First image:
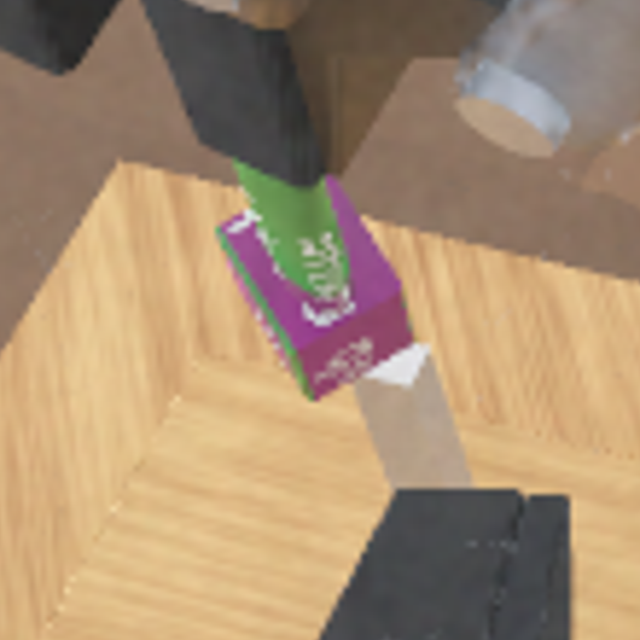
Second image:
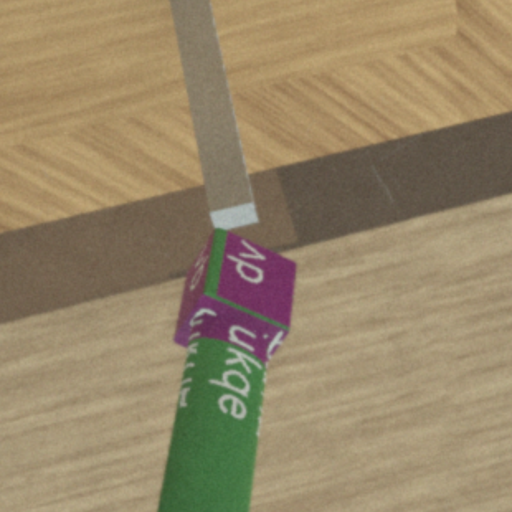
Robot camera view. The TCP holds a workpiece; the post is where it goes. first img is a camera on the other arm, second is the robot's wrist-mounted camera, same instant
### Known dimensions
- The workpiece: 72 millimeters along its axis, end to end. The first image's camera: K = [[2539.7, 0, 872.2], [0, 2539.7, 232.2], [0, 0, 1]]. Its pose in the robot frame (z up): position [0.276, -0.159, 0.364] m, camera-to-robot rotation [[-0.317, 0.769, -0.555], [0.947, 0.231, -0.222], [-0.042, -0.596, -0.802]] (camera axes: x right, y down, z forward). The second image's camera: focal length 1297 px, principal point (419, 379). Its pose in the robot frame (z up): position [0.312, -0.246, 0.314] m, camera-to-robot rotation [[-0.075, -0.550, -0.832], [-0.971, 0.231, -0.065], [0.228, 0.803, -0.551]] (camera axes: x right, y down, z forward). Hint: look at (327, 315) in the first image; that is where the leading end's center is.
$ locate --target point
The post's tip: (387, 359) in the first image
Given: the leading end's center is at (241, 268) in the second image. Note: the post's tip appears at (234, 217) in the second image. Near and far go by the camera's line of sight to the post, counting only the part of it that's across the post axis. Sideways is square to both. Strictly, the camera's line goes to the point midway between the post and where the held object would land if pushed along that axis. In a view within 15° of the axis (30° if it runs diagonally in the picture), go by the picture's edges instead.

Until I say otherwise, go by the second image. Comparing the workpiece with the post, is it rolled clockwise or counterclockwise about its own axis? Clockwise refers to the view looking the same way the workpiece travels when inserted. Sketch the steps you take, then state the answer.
Across its leading end, its midline runs from (200, 250) to (281, 286)
Matched to the post, that would run from (197, 272) to (285, 264)
So it's rolled about 38° clockwise
Answer: clockwise

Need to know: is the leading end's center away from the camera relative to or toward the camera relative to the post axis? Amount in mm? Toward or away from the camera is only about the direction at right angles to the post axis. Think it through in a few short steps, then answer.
The second image: leading end at (241, 268), post at (234, 217)
The first image: leading end at (327, 315), post at (387, 359)
Let g be the gap along the axis, d the offset away from the second image's camera, and s the offset to the right in the second image
s ≈ -0.4 mm
In the second image it looks 6.3 mm out along the axis: 0.74 g + 0.67 d = 6.3
In the first image it looks -3.1 mm across the axis (right is positive): 0.7 d - 0.72 s = -3.1
Solving: g = 12.9 mm, d = -4.8 mm
Answer: 4.8 mm toward

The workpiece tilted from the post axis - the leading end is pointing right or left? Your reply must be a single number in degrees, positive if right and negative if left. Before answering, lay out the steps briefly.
Leading end at (241, 268)
30 mm back along its center line: (213, 449)
If it were straight, that would be at (283, 475)
The difference has a component of 61.9 px left
At about 9.37 px/mm, that's 61.9 / 9.37 = 6.6 mm
Its back end leans asin(6.6 / 30) = 13° that way, so its leading end points right
Answer: 13

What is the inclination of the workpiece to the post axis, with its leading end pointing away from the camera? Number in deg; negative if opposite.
12
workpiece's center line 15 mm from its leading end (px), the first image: (303, 244)
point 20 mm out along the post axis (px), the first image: (334, 207)
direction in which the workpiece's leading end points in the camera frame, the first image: [-0.09, 0.36, 0.93]
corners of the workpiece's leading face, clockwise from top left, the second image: (216, 224), (299, 261), (265, 310), (184, 275)
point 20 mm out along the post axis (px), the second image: (258, 337)
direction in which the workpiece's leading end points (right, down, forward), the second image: [0.00, -0.70, 0.72]
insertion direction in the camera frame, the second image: [-0.23, -0.80, 0.55]
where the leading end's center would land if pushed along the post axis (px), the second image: (226, 192)
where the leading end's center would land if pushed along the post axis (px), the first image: (362, 408)
